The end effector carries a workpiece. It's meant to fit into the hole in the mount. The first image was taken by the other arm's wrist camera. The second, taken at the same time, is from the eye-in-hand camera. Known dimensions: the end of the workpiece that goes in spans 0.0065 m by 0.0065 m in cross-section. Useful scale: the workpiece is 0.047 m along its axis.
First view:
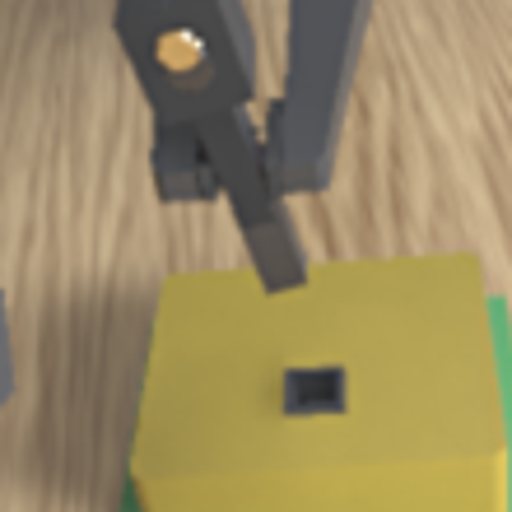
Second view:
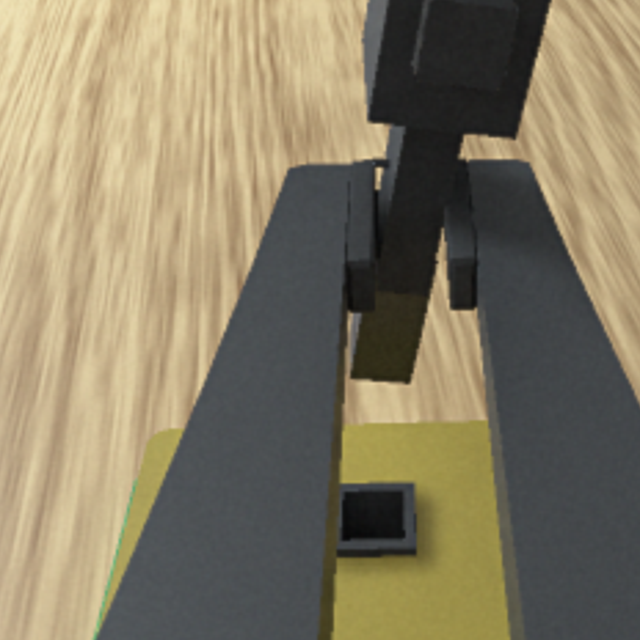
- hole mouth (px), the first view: (314, 387)
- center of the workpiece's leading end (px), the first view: (287, 277)
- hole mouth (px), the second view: (373, 514)
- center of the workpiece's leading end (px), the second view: (378, 362)
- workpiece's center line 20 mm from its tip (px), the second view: (409, 207)
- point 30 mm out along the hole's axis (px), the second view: (361, 316)
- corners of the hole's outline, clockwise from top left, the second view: (343, 491), (404, 489), (404, 538), (340, 540)
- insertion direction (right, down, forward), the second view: [0.02, 0.84, 0.55]
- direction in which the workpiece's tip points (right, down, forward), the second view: [-0.17, 0.83, 0.53]
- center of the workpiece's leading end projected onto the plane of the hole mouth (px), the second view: (385, 509)
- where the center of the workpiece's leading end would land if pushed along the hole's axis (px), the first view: (304, 391)
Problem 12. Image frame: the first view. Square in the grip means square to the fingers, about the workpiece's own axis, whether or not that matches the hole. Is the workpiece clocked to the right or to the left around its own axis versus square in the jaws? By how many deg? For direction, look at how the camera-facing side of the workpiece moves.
3 degrees right
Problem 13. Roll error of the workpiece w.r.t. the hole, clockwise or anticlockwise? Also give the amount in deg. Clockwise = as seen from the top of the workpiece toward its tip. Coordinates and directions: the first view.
3 degrees anticlockwise
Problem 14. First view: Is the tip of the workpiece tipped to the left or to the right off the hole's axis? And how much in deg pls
11 degrees right
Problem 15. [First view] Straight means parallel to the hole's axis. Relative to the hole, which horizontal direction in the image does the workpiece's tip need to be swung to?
Left
